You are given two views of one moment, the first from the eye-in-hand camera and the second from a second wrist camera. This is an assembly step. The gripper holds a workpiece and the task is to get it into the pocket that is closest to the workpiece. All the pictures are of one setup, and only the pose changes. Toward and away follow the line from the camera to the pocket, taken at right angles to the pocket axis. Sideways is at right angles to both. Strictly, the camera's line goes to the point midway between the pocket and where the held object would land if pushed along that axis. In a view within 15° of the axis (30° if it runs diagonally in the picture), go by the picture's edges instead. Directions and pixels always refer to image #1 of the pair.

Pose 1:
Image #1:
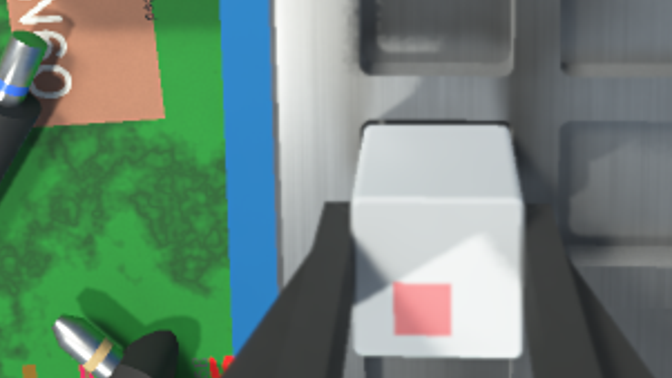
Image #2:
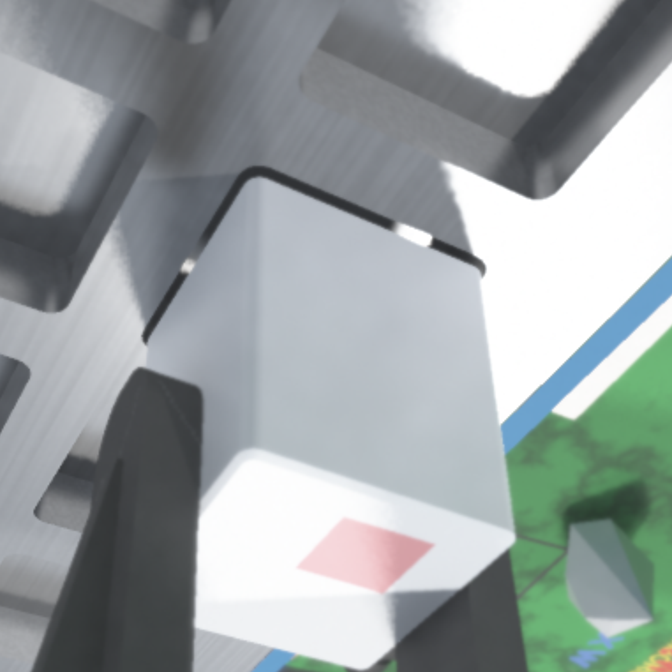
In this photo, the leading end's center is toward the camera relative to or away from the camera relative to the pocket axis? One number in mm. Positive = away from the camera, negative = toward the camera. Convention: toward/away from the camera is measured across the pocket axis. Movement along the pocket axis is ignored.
0.0
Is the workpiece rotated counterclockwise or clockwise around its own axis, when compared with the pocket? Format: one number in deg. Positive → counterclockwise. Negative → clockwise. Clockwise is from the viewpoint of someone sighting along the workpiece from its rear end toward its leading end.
0
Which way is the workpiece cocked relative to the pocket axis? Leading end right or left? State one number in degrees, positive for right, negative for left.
0
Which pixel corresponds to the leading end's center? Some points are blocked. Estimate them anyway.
(436, 193)
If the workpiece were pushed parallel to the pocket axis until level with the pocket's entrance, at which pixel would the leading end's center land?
(436, 192)

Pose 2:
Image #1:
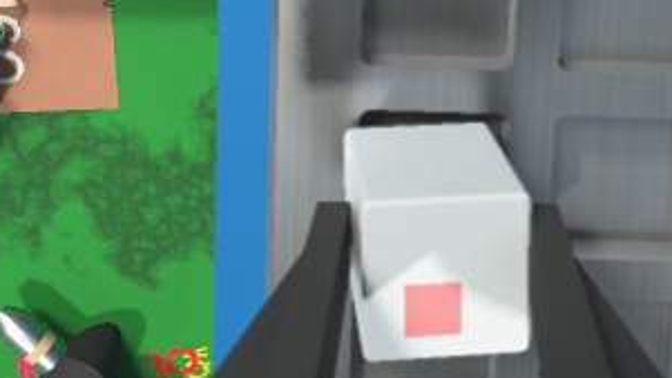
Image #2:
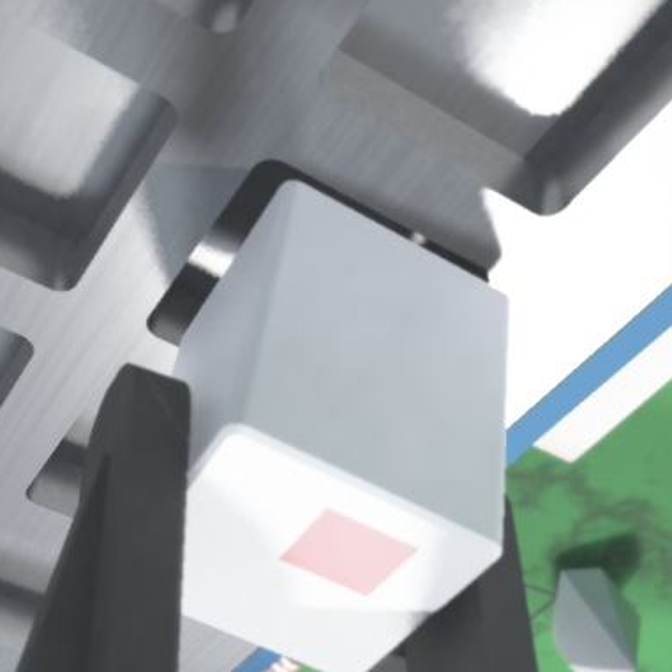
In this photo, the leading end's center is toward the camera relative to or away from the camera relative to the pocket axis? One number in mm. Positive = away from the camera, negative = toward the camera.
0.5
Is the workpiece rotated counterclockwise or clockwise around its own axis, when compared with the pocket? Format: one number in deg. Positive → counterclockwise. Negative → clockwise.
3
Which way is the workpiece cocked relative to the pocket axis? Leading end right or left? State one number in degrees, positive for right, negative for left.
-5
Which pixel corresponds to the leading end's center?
(416, 193)
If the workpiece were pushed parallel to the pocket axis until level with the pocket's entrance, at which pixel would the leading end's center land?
(416, 189)

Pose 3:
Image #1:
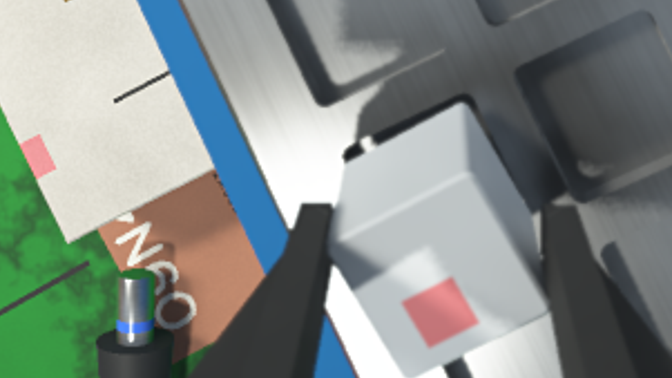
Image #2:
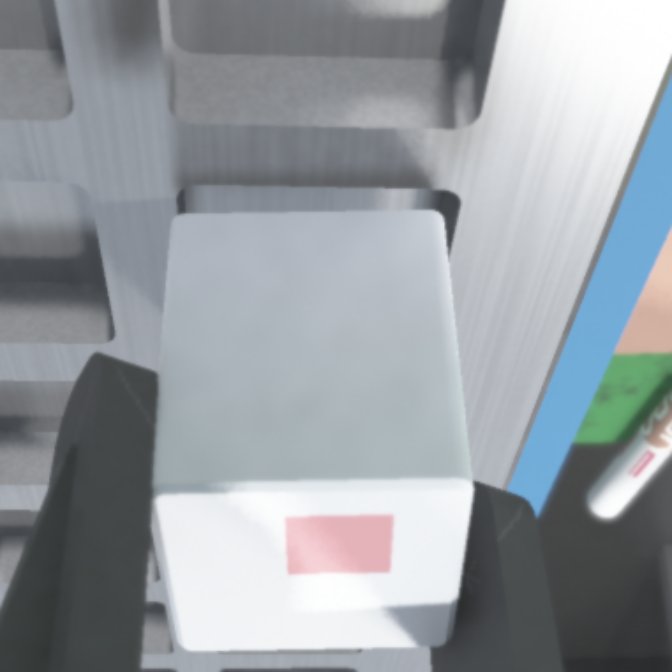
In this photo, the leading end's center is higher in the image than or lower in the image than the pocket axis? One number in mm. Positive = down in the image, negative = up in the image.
-0.1
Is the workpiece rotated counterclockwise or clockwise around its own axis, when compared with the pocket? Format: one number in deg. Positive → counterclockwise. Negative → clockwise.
3
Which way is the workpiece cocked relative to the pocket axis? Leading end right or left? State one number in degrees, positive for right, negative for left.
-5
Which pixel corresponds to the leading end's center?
(437, 193)
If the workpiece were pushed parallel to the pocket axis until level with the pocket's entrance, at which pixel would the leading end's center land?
(439, 187)

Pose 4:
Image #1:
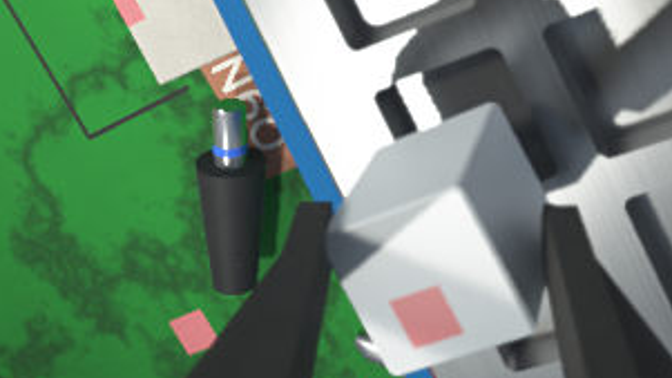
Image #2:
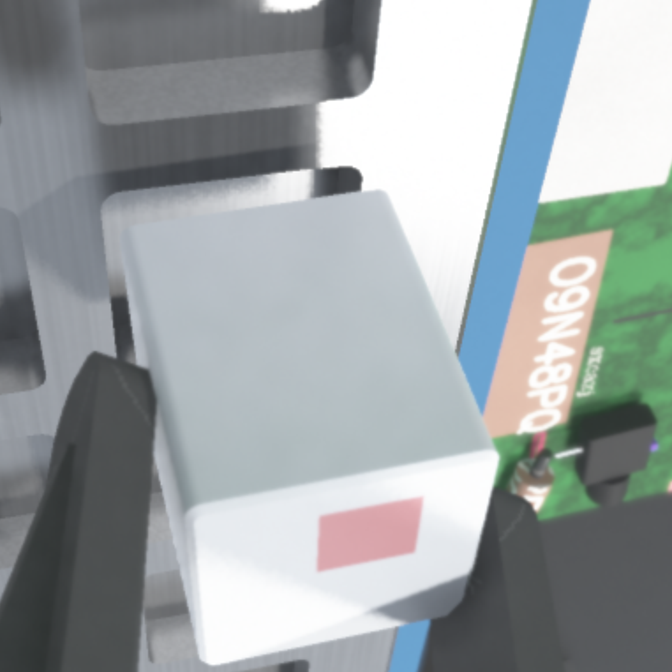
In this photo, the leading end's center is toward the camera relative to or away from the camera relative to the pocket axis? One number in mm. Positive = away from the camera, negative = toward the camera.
3.5
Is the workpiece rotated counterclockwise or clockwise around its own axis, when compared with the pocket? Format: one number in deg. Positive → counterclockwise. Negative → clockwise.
2
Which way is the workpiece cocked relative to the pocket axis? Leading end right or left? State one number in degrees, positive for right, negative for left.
0
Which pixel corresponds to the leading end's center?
(466, 186)
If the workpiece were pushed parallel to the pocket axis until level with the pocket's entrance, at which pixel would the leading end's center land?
(476, 162)
